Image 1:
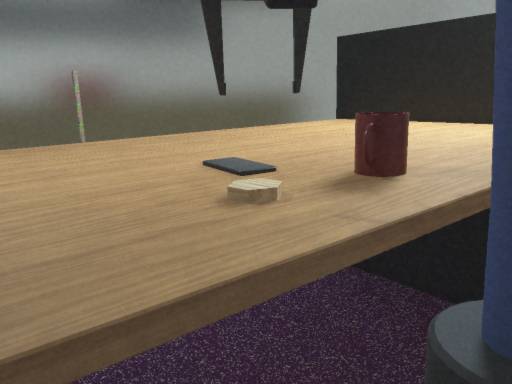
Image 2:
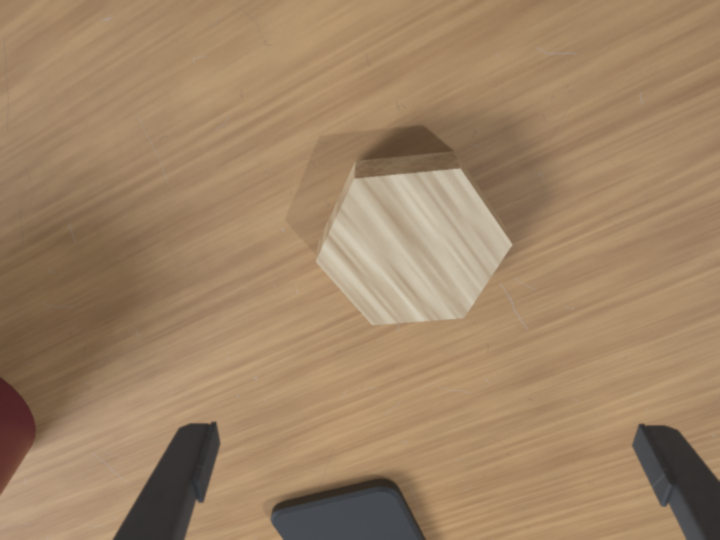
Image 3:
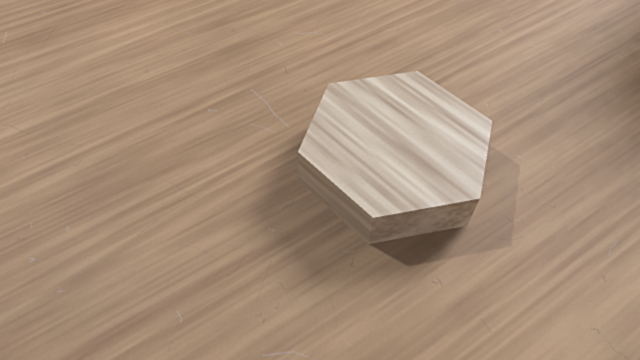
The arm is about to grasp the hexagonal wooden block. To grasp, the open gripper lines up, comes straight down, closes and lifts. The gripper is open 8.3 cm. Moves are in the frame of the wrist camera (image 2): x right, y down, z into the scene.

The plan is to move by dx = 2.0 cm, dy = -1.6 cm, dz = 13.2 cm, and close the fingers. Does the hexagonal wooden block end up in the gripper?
No
